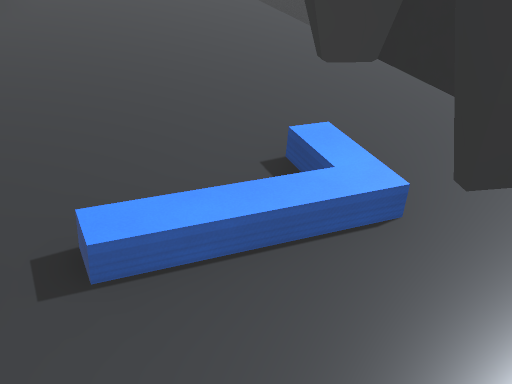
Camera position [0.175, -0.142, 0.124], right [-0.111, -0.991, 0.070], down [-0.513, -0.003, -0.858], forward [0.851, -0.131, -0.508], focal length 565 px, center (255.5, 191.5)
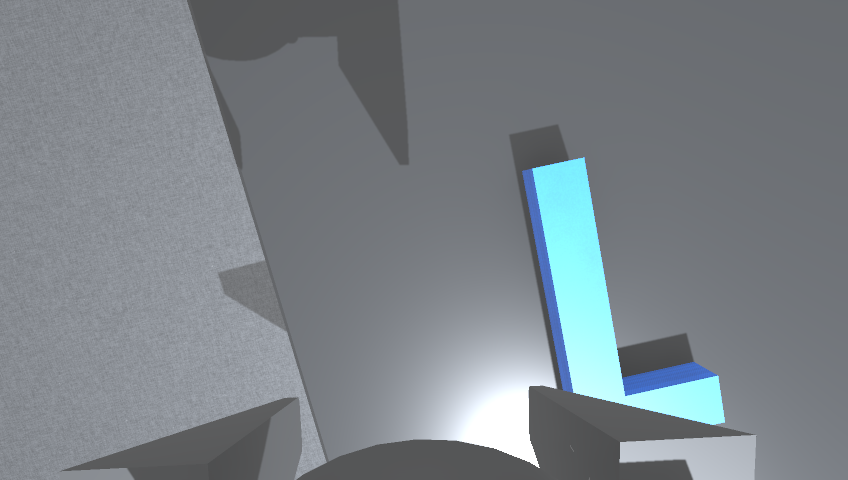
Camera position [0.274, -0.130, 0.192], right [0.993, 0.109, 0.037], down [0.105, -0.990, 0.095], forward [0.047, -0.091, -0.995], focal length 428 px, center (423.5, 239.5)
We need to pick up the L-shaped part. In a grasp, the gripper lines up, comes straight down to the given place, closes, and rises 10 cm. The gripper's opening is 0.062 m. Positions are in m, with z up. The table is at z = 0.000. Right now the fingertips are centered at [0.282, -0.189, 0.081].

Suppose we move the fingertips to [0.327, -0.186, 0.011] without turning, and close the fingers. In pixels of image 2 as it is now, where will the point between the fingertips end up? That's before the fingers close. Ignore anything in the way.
[514, 339]

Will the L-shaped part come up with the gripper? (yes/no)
no
